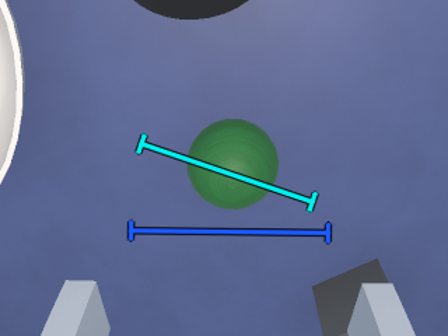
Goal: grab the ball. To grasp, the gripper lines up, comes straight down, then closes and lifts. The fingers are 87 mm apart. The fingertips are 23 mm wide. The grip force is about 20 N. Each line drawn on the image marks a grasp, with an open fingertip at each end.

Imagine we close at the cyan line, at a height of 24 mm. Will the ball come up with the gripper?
Yes
